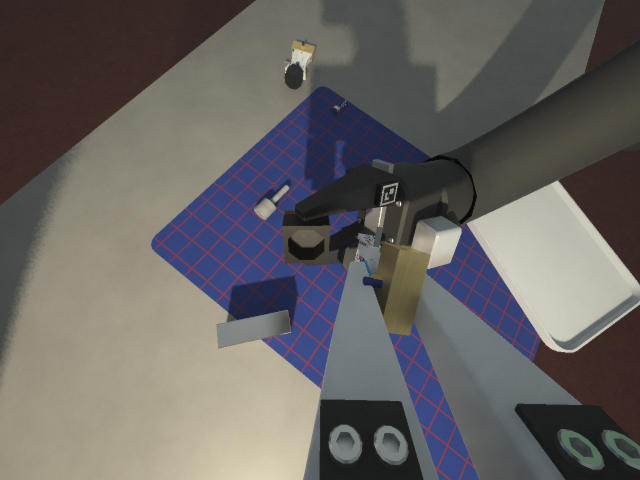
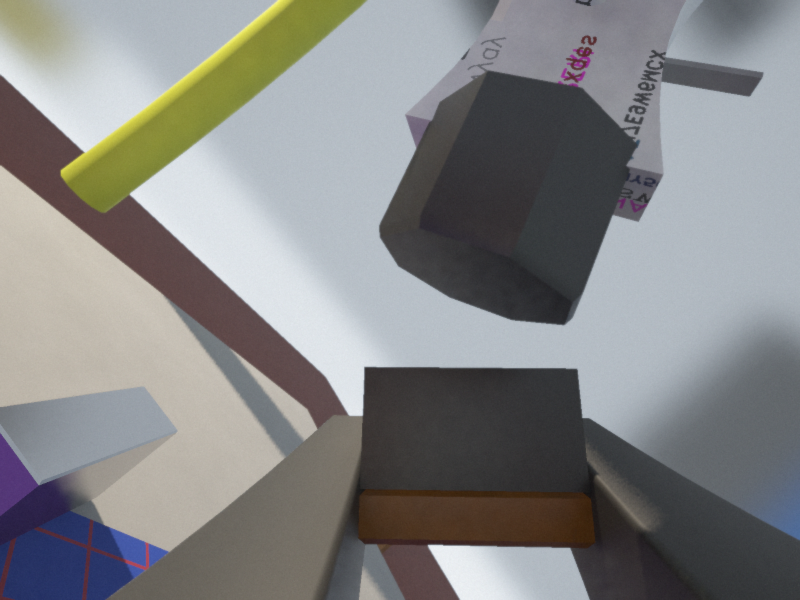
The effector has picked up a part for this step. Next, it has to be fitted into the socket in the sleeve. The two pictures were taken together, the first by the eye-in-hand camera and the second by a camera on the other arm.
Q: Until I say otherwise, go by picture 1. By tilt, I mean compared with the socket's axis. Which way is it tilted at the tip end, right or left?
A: left
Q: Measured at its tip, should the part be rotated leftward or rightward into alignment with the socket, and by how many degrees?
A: Rightward, 8°
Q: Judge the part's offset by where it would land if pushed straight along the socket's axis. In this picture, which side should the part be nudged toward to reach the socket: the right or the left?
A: It should be nudged toward the left.
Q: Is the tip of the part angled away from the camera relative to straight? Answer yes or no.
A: yes
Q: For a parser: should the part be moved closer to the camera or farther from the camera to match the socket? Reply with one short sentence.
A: It should be moved closer to the camera.
